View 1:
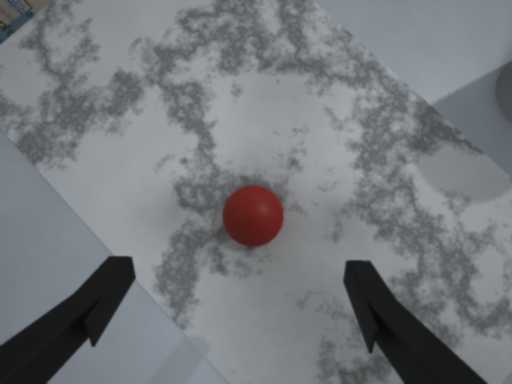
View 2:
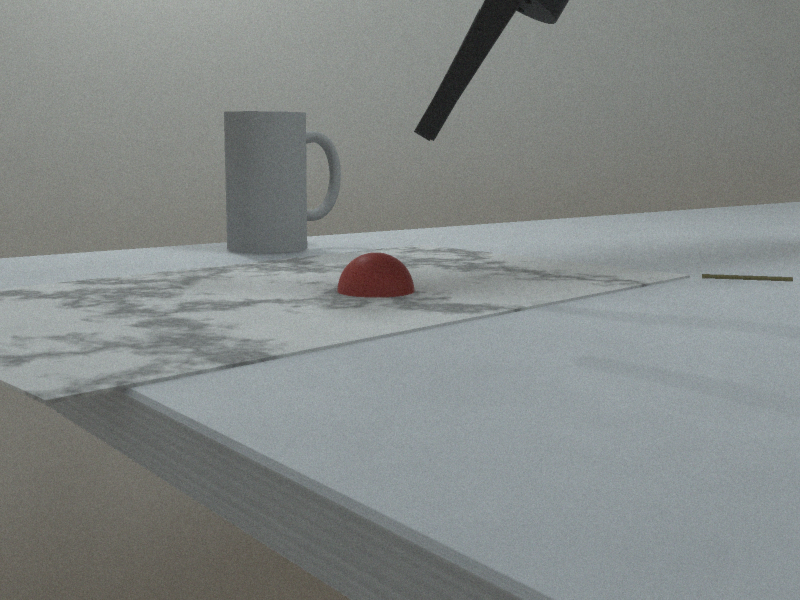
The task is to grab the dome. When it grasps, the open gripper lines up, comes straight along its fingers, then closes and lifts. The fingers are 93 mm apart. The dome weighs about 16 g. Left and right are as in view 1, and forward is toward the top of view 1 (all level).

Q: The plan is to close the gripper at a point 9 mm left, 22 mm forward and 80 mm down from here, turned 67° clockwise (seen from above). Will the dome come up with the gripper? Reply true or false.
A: false
